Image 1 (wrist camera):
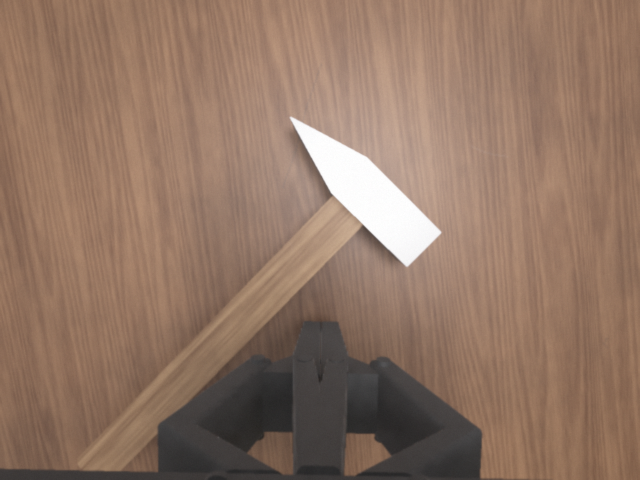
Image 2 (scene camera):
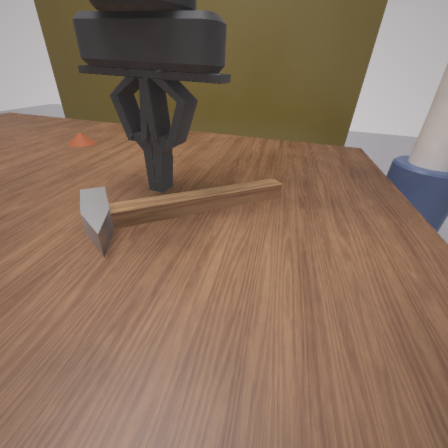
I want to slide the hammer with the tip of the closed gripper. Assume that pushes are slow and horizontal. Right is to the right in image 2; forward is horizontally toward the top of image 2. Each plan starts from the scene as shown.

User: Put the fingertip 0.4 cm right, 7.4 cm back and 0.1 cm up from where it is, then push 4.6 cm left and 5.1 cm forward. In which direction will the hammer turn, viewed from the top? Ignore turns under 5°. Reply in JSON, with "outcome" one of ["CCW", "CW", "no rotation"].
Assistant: {"outcome": "CCW"}

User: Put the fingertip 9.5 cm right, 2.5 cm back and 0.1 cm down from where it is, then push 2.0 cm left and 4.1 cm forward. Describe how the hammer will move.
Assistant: It slides, and turns counterclockwise by about 15° (seen from above).

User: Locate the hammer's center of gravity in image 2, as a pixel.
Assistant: [112, 212]
